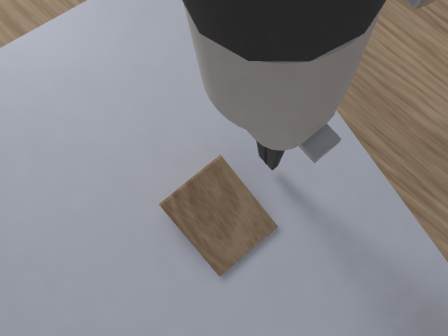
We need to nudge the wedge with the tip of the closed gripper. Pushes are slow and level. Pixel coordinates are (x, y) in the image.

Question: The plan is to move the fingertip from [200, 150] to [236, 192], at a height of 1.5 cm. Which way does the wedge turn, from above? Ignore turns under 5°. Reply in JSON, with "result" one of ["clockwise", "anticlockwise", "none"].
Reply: {"result": "clockwise"}
